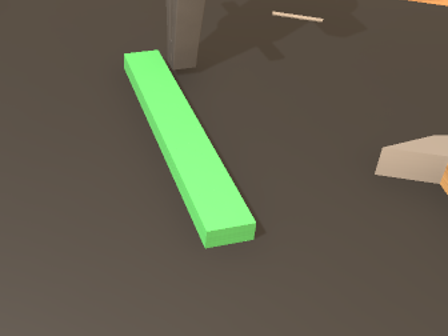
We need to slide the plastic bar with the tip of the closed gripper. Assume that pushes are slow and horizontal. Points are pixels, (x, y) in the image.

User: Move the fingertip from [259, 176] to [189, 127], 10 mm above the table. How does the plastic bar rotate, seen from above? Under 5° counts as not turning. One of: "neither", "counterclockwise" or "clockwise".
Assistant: neither
